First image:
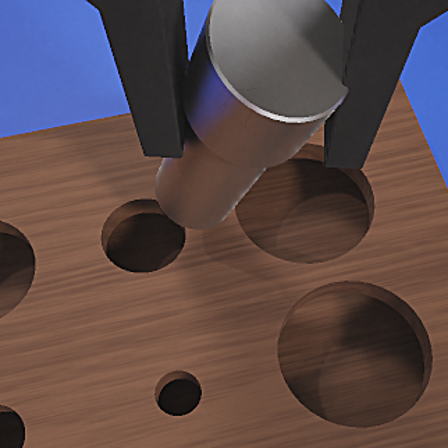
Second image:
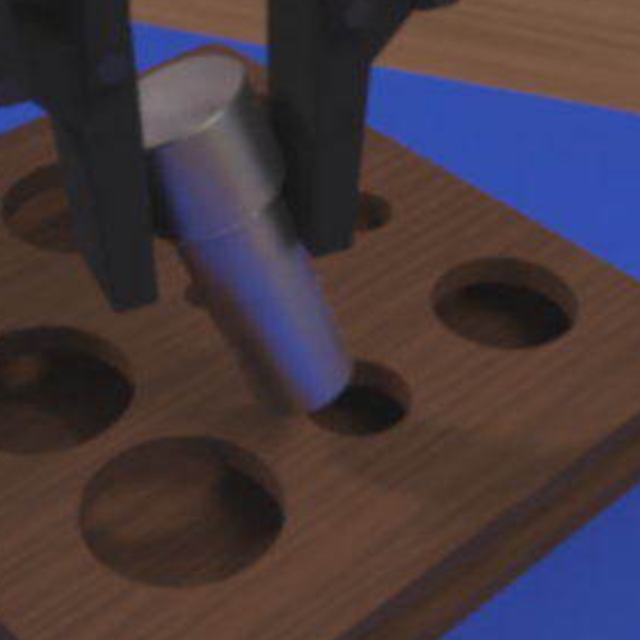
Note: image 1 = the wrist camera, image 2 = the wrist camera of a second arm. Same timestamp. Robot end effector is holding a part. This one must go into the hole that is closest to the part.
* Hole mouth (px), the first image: (143, 235)
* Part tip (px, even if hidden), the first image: (193, 193)
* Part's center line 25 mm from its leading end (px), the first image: (219, 151)
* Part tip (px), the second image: (305, 384)
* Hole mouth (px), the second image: (355, 396)
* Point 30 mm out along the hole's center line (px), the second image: (361, 281)
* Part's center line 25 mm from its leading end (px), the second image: (259, 286)
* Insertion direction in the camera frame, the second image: [-0.01, 0.65, 0.76]
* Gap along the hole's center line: 14 mm
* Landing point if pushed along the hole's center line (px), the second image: (304, 434)
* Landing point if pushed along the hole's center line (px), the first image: (196, 220)
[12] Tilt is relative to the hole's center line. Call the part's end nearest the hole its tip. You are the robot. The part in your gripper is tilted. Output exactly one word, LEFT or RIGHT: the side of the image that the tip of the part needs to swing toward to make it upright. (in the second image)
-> LEFT
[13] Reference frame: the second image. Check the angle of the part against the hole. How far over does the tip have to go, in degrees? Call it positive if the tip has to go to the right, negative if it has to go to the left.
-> -21°
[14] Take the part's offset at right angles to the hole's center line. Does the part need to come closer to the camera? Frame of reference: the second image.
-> No.
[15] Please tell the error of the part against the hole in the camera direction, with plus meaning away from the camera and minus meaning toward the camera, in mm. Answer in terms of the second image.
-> -12 mm
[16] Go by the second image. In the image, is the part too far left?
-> Yes
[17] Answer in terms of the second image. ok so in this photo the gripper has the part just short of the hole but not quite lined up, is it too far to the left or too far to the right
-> too far to the left
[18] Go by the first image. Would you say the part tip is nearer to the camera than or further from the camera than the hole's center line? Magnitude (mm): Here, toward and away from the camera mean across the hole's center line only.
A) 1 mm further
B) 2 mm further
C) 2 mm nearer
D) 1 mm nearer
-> B
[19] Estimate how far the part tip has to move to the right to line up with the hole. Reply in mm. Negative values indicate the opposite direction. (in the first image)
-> -16
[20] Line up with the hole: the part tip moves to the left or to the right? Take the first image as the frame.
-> Left
